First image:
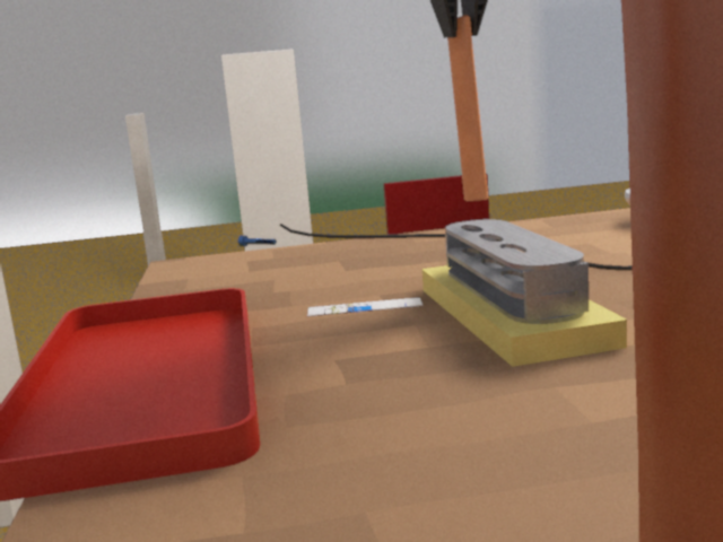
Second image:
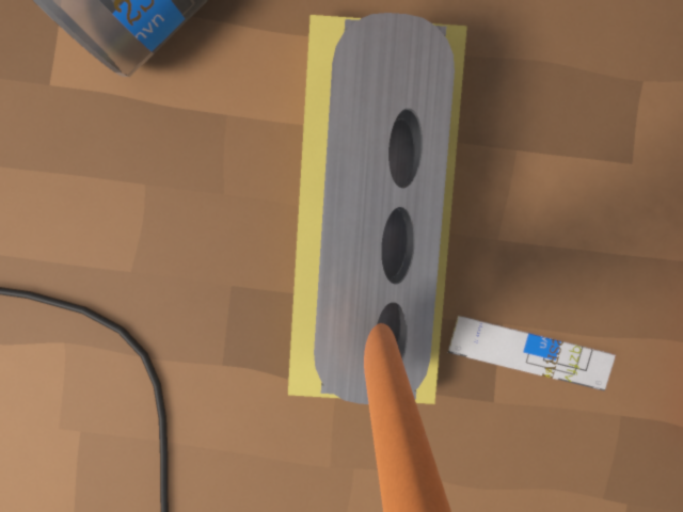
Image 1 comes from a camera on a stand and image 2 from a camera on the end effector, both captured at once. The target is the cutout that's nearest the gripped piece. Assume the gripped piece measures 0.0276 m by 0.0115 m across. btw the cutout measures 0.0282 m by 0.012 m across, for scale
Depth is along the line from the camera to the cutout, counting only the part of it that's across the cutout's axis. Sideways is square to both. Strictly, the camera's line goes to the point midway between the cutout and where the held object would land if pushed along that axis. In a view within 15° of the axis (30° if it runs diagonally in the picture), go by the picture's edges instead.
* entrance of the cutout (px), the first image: (471, 228)
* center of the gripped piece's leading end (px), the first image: (476, 200)
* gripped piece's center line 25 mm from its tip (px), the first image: (472, 162)
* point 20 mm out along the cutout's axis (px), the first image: (470, 198)
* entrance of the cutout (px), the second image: (390, 339)
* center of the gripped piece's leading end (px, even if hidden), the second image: (381, 361)
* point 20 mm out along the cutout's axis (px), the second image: (398, 355)
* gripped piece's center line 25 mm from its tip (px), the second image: (389, 401)
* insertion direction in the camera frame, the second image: [-0.01, -0.08, 1.00]
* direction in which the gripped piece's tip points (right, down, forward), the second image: [-0.01, -0.22, 0.98]
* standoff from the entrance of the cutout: 18.0 mm
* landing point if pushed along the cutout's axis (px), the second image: (376, 346)
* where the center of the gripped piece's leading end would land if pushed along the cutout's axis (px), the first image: (477, 226)
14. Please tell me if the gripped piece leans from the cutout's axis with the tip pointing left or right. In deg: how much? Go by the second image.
3° right
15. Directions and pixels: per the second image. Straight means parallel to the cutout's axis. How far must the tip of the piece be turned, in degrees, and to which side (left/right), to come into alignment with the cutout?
3 degrees, left
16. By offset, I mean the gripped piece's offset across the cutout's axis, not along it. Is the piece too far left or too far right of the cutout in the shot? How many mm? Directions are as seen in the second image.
Left, 5.9 mm
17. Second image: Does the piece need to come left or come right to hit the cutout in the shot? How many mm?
Right, 5.9 mm
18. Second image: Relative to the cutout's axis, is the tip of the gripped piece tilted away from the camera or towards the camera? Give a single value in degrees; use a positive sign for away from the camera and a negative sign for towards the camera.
-8
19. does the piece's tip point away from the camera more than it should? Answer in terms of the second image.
no
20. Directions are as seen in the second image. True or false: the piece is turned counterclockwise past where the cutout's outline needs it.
True
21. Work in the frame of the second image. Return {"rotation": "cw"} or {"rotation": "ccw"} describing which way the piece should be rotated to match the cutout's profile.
{"rotation": "cw"}
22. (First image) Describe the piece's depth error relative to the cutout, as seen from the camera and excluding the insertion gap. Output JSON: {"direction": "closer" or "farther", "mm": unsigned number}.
{"direction": "farther", "mm": 4.5}
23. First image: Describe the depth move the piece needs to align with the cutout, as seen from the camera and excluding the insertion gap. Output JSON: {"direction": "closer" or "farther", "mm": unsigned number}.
{"direction": "closer", "mm": 4.5}
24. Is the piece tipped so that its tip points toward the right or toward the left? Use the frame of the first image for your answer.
Its tip points toward the right.
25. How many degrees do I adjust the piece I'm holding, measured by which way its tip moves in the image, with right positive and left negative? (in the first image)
-3°
